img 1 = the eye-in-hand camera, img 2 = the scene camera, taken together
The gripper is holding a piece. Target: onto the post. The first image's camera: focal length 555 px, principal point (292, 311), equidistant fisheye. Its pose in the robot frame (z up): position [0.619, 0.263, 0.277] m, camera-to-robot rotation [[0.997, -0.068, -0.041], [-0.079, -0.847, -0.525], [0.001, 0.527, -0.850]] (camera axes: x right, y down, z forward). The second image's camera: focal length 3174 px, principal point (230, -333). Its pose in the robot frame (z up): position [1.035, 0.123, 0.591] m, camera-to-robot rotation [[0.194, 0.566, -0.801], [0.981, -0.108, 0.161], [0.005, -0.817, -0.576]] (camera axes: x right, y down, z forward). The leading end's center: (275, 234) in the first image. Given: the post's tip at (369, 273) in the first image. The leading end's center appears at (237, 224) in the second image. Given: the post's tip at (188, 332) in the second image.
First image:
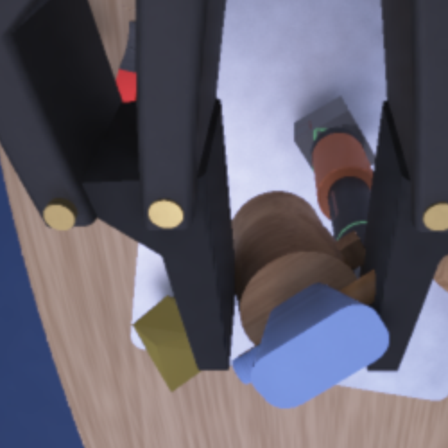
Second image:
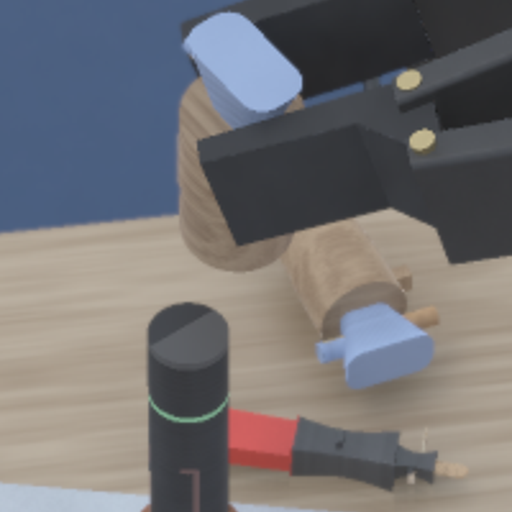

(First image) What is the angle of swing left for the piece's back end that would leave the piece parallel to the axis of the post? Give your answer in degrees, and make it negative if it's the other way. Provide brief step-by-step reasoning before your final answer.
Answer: Leading end at (275, 234)
50 mm back along its center line: (320, 359)
If it were straight, that would be at (267, 362)
The difference has a component of 52.8 px right
At about 6.22 px/mm, that's 52.8 / 6.22 = 8.5 mm
Its back end leans asin(8.5 / 50) = 10° that way, so its leading end points left
=> 10

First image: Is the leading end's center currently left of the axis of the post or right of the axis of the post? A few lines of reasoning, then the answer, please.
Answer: Leading end at (275, 234), post at (369, 273)
Gap along the axis ≈ 2.9 mm
Pushed straight on, it lands at (275, 229)
Its miss has a component of 88.8 px left
Scale that way ≈ 4.04 px/mm
Offset = 88.8 / 4.04 = 22.0 mm
=> left

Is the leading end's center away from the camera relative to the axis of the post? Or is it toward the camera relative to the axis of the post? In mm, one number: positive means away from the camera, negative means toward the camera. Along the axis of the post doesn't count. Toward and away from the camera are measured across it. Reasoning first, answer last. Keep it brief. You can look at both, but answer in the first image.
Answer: The first image: leading end at (275, 234), post at (369, 273)
The second image: leading end at (237, 224), post at (188, 332)
Let g be the gap along the axis, d the offset away from the first image's camera, and s the offset to the right in the first image
s ≈ -22.0 mm
In the first image it looks -14.6 mm out along the axis: 0.48 g + 0.86 d + 0.14 s = -14.6
In the second image it looks 20.1 mm out along the axis: 0.68 g - 0.17 d - 0.71 s = 20.1
Solving: g = 2.8 mm, d = -15.0 mm
=> -15.0
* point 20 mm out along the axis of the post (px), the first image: (380, 315)
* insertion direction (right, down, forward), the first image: [0.00, -0.53, 0.85]
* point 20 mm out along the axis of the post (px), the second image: (187, 255)
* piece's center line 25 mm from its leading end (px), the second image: (241, 145)
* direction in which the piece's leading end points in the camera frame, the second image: [-0.03, 0.71, 0.71]
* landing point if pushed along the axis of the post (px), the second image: (237, 235)

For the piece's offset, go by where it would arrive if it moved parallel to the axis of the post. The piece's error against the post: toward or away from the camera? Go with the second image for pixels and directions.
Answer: Away

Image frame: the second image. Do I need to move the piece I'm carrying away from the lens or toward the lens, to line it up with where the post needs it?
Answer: I need to move it toward the lens.
